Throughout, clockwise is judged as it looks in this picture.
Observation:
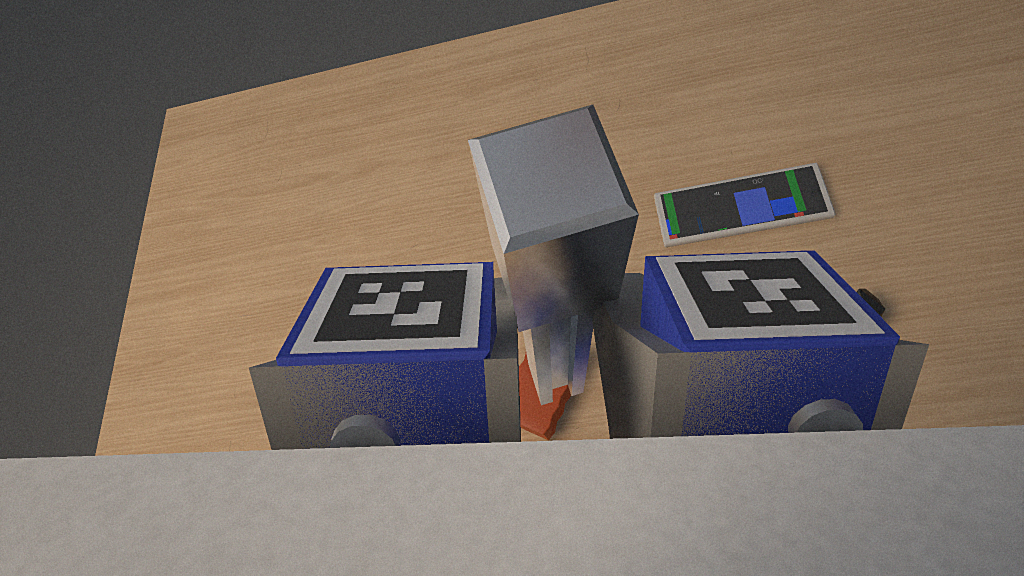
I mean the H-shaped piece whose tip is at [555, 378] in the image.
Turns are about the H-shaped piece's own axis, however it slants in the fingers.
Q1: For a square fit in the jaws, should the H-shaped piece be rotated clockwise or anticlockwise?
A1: clockwise
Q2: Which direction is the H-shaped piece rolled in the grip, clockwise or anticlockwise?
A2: anticlockwise
